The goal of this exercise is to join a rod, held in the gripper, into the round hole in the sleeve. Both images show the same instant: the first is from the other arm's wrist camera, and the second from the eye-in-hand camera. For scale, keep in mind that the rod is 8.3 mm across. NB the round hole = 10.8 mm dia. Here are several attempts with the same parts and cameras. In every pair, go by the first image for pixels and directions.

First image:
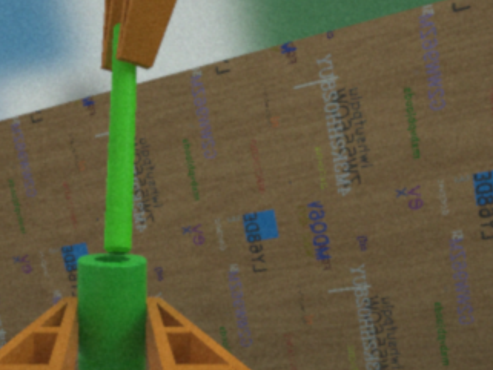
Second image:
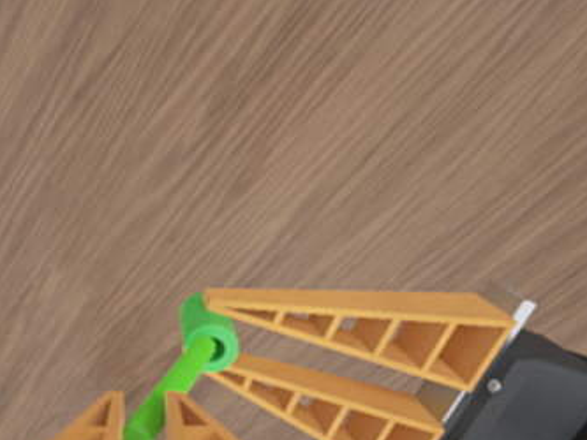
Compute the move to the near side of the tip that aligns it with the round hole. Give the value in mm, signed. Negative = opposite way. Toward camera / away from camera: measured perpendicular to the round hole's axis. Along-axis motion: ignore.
3
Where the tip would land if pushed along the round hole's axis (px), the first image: [117, 256]
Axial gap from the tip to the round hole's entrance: 1 mm

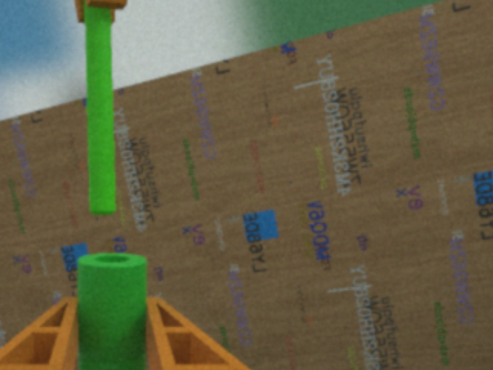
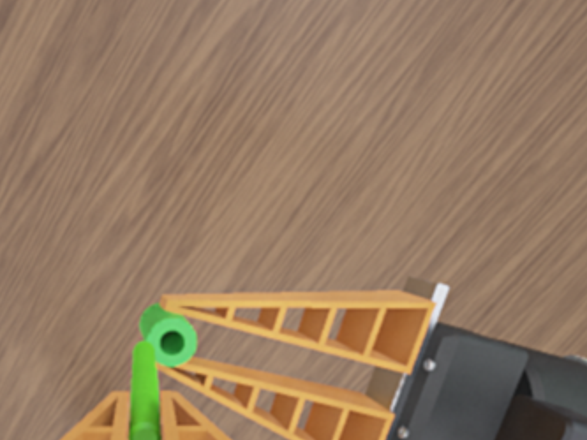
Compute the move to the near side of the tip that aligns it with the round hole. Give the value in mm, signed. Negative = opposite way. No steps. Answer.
12
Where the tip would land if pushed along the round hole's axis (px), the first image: [102, 251]
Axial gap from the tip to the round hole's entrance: 12 mm

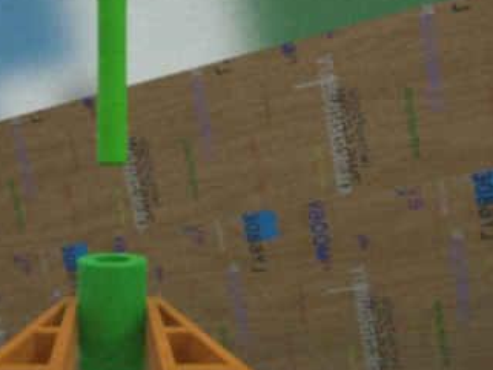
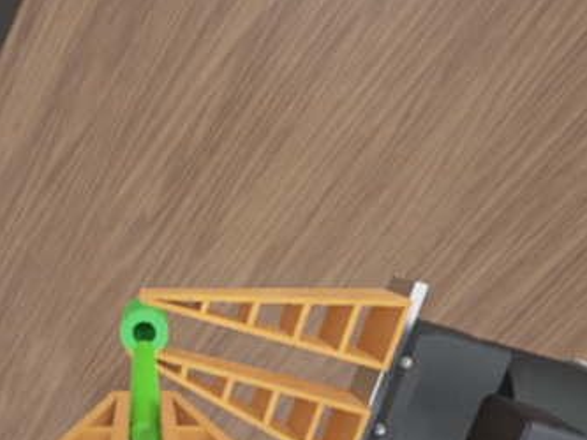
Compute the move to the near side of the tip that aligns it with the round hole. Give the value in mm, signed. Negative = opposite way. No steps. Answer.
0
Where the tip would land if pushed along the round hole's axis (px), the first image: [112, 259]
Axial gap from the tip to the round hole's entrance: 27 mm
